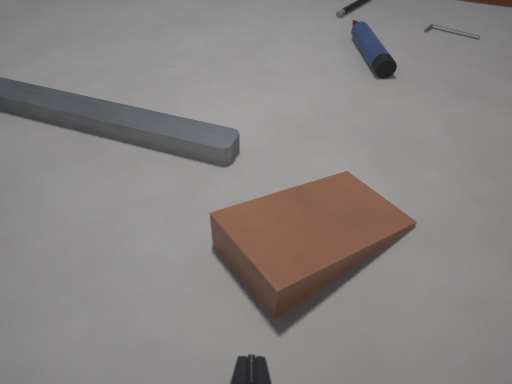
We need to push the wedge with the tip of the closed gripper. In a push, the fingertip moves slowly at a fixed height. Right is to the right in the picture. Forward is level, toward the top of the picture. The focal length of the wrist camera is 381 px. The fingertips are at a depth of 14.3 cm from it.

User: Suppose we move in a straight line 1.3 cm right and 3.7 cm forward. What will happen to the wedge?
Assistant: It slides along with almost no turn.
